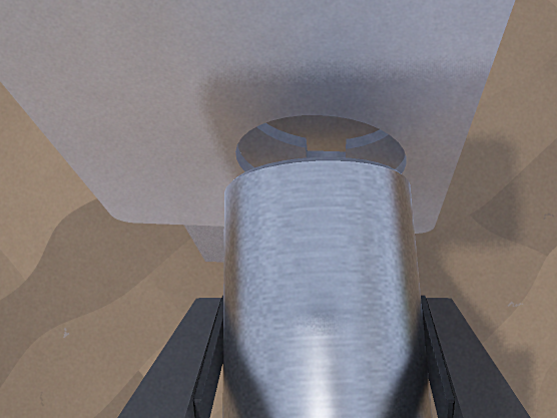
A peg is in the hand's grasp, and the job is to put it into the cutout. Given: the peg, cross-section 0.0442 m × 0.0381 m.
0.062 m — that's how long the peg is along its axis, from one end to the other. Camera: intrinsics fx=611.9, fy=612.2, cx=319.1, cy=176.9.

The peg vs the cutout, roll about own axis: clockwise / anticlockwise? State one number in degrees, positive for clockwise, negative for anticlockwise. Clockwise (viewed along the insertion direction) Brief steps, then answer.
Across its leading end, its midline runs from (232, 191) to (402, 184)
Matched to the cutout, that would run from (232, 192) to (402, 183)
So it's rolled about 1° clockwise
Answer: 1

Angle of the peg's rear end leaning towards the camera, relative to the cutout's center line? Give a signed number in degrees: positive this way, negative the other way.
-8

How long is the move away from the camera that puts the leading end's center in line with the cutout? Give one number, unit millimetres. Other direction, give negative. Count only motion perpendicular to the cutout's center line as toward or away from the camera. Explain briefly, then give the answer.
Leading end at (317, 187), cutout at (320, 161)
Gap along the axis ≈ 11.2 mm
Pushed straight in, it lands at (320, 141)
Its miss has a component of 20.2 px nearer to the camera
Scale that way ≈ 2.21 px/mm
Offset = 20.2 / 2.21 = 9.1 mm
Answer: 9.1

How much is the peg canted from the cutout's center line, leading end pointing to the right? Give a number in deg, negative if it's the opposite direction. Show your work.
Leading end at (317, 187)
30 mm back along its center line: (323, 336)
If it were straight, that would be at (308, 333)
The difference has a component of 15.5 px to the right
At about 5.3 px/mm, that's 15.5 / 5.3 = 2.9 mm
Its rear end leans asin(2.9 / 30) = 6° that way, so its leading end points to the left
Answer: -6
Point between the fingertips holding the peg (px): (323, 310)
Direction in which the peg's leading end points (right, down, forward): [-0.04, -0.94, 0.33]
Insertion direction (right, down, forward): [0.05, -0.89, 0.45]
